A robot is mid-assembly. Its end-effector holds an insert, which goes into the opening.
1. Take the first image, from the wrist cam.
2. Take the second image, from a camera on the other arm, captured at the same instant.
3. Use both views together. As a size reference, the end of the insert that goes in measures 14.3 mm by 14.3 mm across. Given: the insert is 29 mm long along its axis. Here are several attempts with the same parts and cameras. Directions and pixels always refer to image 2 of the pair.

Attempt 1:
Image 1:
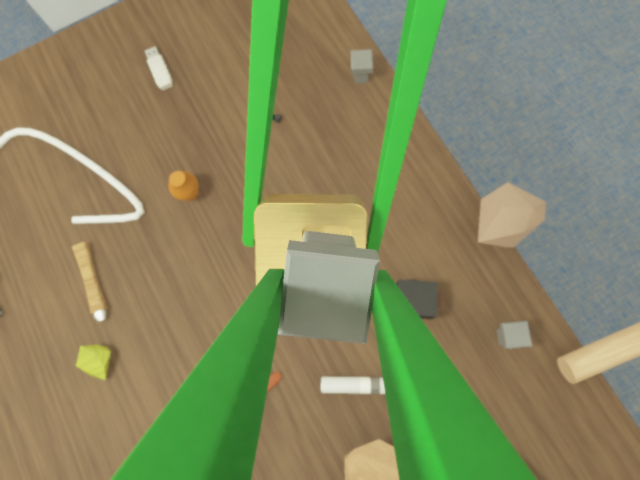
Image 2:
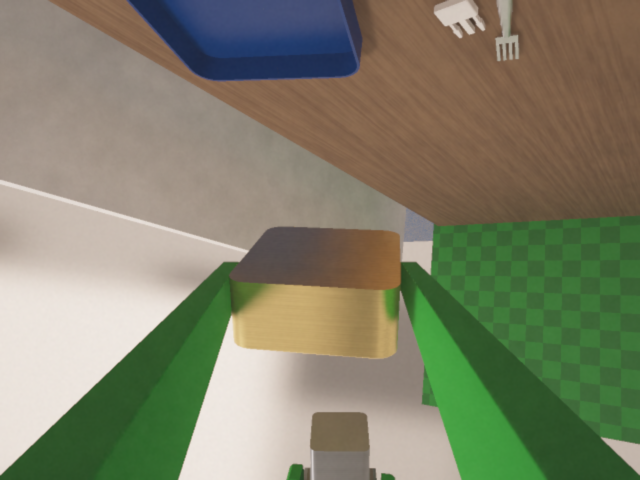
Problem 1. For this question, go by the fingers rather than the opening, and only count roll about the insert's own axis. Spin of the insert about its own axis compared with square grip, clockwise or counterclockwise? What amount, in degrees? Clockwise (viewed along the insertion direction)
clockwise, 6 deg
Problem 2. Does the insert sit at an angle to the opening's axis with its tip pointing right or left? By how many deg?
left, 1 deg
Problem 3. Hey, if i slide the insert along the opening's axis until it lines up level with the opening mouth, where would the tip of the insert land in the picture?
(340, 334)
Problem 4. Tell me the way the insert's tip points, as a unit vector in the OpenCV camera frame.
[-0.02, -0.95, -0.32]

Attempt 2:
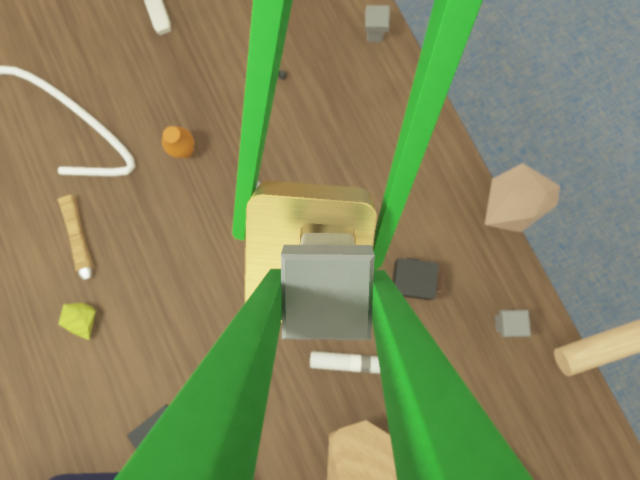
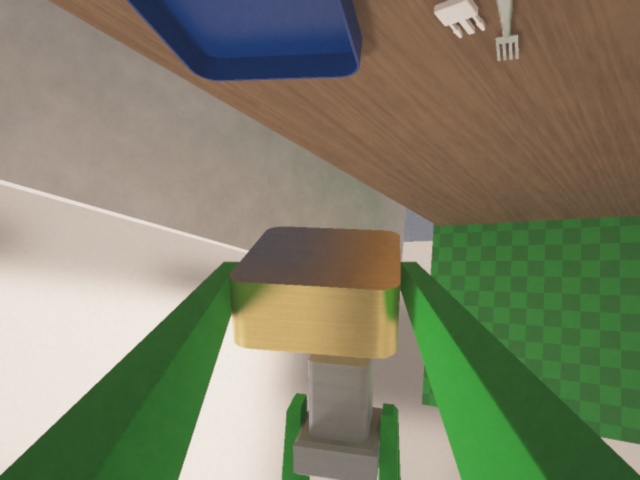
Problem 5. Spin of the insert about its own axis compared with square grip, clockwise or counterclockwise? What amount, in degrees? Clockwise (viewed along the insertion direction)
0 deg
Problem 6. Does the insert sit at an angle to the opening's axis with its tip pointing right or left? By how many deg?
0 deg
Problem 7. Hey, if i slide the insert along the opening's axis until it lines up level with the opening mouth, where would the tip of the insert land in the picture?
(342, 324)
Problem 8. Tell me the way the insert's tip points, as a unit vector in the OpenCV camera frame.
[0.00, -0.97, -0.23]

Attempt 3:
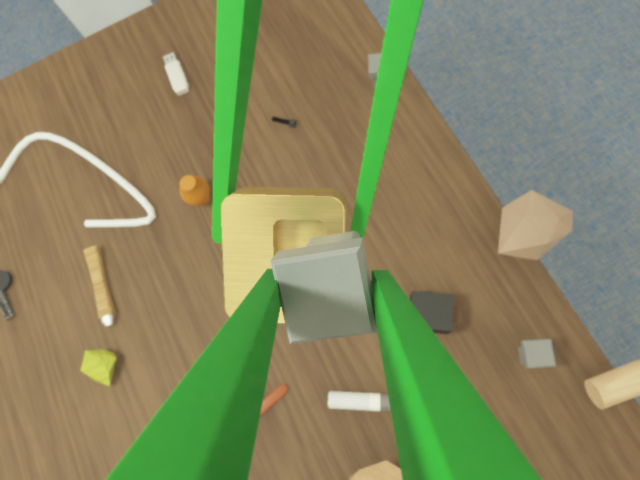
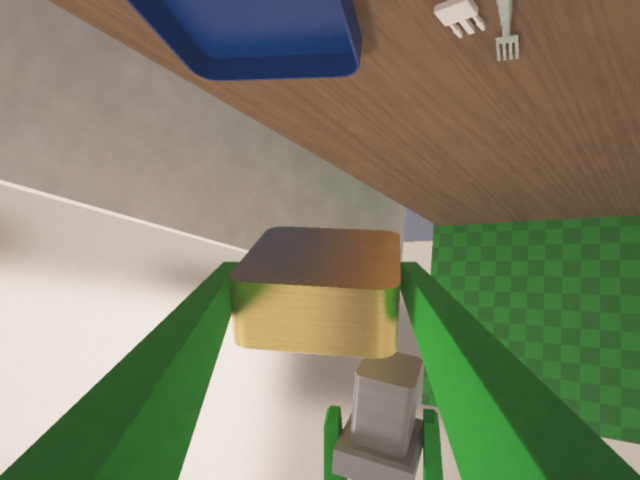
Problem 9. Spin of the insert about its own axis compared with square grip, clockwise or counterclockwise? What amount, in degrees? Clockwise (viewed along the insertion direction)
counterclockwise, 12 deg
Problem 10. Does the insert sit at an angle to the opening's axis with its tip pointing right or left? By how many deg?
right, 3 deg
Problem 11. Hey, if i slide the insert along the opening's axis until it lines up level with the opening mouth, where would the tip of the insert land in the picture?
(392, 325)
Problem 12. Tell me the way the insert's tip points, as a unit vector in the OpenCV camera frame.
[0.05, -0.94, -0.33]

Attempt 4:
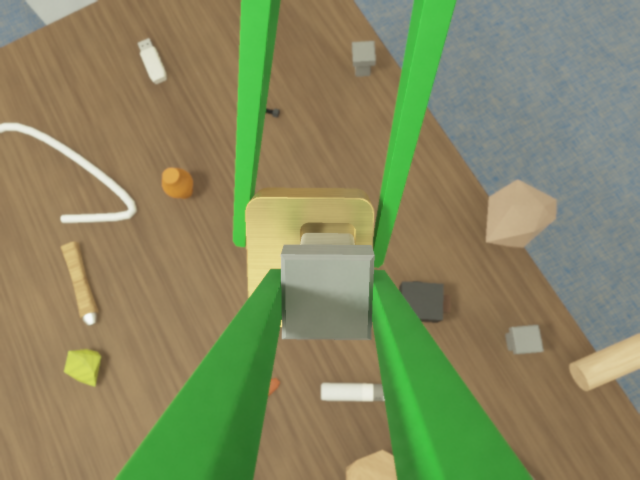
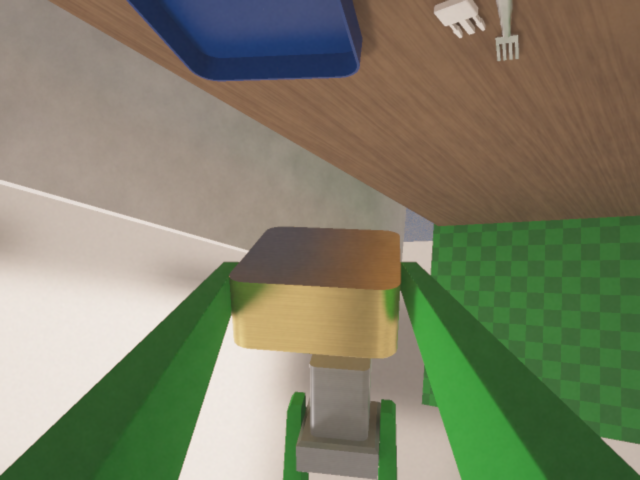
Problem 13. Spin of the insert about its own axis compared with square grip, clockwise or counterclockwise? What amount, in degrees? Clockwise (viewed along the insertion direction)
0 deg
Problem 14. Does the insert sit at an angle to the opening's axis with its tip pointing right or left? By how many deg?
0 deg
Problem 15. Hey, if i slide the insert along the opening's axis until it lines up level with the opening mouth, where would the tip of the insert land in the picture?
(342, 322)
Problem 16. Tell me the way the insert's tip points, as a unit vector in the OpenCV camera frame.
[0.00, -0.95, -0.32]

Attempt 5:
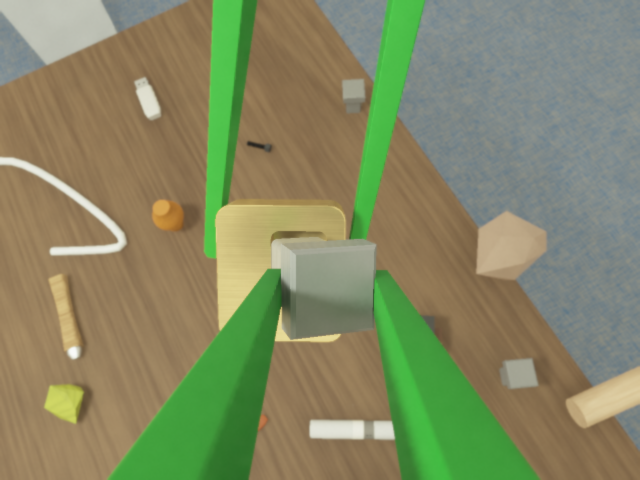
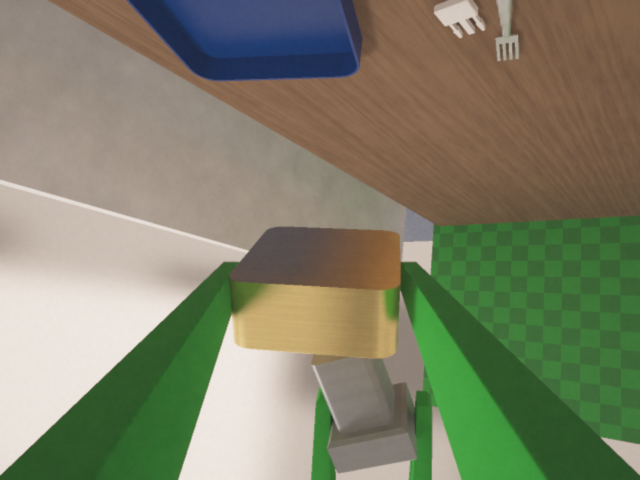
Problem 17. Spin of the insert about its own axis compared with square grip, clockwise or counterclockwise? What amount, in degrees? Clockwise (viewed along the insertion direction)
0 deg
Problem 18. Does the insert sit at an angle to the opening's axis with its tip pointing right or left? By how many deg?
left, 20 deg
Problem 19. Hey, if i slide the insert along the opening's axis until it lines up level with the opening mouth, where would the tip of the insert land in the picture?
(341, 322)
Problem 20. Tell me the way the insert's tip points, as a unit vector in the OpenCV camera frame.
[-0.35, -0.91, -0.24]
